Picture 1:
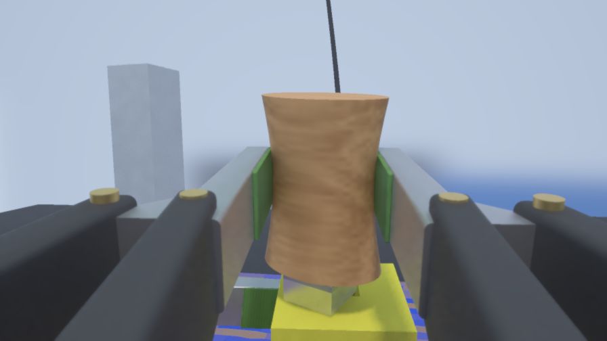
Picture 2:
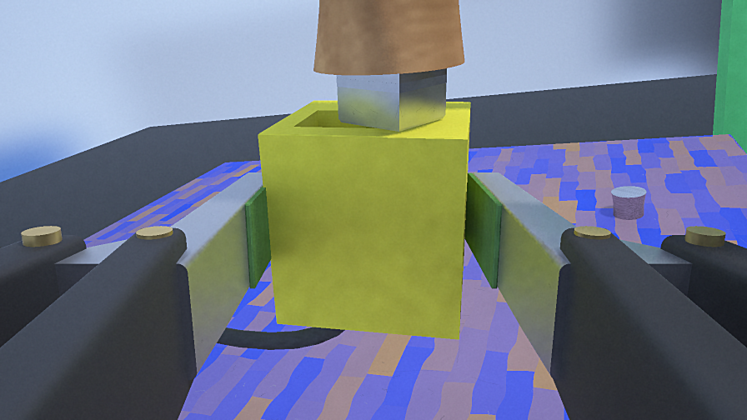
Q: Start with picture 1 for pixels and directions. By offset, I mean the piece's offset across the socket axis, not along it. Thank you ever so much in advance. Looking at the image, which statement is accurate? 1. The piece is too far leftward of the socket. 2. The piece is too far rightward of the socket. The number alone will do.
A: 1
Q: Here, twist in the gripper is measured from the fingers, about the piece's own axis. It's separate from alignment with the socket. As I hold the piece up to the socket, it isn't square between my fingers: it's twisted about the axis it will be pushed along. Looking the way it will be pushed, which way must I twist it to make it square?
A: Counterclockwise
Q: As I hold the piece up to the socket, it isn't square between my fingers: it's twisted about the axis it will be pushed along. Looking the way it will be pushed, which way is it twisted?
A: Clockwise
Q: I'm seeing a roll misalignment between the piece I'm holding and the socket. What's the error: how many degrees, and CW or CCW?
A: 30° CW
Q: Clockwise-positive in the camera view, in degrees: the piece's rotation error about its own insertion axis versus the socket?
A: 30°
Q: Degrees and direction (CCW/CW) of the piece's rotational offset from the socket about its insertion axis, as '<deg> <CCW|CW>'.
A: 30 CW
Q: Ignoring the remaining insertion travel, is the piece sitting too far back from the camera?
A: No.
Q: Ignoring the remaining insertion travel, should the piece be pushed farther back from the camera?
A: Yes.
